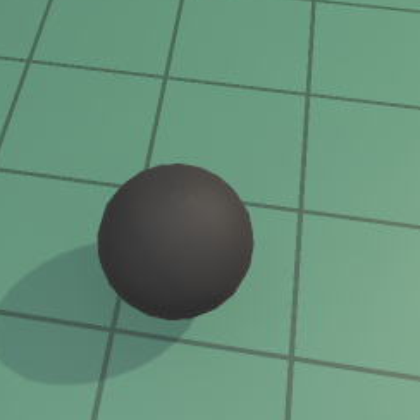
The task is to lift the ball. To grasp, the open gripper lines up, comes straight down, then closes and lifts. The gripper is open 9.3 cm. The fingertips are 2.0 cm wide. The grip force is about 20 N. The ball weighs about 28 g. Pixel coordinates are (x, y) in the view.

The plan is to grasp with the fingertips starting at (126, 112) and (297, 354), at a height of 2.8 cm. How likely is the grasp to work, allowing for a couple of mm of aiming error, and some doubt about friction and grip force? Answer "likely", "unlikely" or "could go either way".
could go either way
